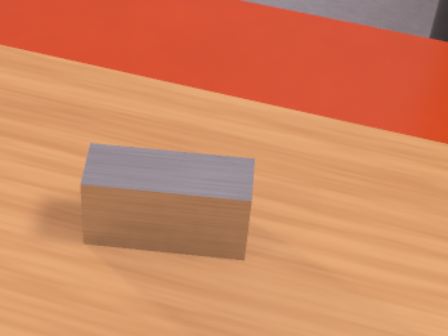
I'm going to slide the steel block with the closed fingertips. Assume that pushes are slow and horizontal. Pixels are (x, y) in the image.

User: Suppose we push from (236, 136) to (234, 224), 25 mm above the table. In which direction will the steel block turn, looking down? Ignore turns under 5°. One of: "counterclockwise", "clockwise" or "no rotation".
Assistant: clockwise
